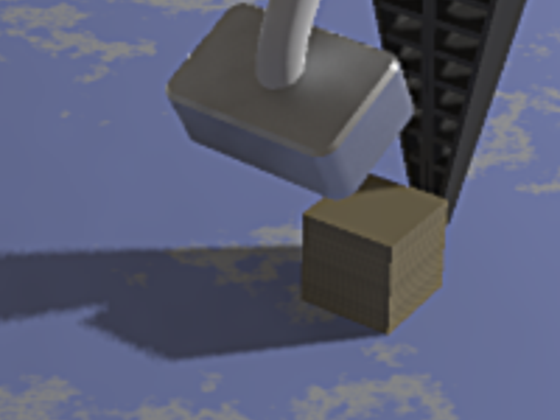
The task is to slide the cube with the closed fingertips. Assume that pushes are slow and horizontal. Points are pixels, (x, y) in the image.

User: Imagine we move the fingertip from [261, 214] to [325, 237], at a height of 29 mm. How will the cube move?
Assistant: It slides, and turns counterclockwise by about 20° (seen from above).
